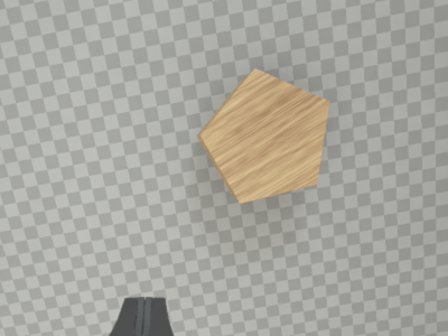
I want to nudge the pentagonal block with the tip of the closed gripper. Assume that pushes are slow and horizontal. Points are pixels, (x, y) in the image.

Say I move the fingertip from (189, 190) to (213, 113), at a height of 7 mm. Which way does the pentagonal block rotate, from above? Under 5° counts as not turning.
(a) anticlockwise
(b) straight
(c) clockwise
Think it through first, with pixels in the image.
In the image, it goes mostly up.
The center of mass is at (261, 139).
The push's line passes left of the center of mass.
Pushing up, left of the center of mass, turns it clockwise.
Answer: c
